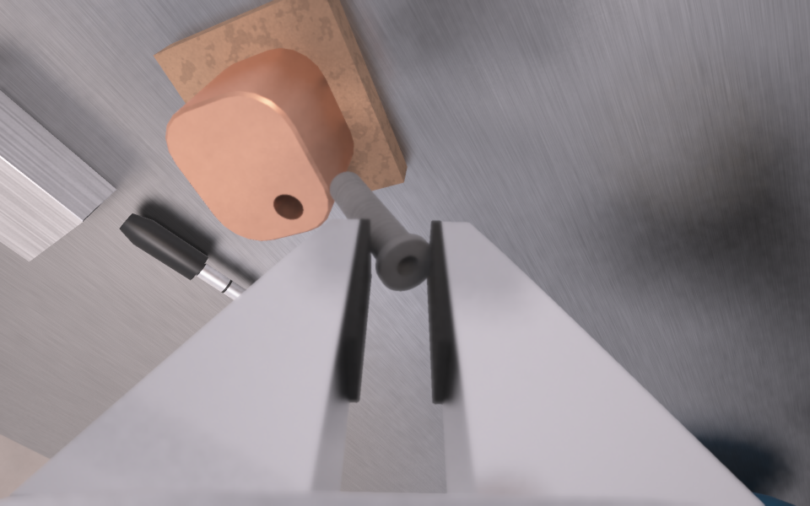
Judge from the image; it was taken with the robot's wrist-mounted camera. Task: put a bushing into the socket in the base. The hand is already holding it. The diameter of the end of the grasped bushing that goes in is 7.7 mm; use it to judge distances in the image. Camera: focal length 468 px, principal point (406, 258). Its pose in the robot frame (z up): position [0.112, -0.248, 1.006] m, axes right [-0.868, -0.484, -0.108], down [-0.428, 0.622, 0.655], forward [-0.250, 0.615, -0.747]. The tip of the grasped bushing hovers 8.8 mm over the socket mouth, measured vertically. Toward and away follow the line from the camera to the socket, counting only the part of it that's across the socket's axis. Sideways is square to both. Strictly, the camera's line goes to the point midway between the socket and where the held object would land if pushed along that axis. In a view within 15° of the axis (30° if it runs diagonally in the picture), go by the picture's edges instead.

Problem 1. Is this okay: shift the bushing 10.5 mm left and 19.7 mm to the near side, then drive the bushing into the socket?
No. That move goes the wrong way. Tilt the bushing's tail end 23° left and 21° to the far side, pivoting on its tip. Move the bushing 10.5 mm left and 19.7 mm to the far side. Then push it straight in.
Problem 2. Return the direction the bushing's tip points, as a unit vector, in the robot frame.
[0.38, 0.35, -0.86]
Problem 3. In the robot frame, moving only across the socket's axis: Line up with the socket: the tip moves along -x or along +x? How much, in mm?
+x, 9.7 mm
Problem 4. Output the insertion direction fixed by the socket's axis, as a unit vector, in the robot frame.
[0.00, 0.00, -1.00]
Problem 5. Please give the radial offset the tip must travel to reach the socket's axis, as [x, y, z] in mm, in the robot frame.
[9.7, 20.1, 0.0]
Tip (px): (346, 187)
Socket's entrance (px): (288, 207)
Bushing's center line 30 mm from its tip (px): (398, 254)
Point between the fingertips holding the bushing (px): (399, 249)
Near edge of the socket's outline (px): (293, 196)
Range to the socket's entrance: 12.7 cm
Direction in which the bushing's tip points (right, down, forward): [-0.41, -0.51, 0.76]
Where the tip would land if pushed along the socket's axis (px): (353, 167)
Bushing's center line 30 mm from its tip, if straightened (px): (311, 279)
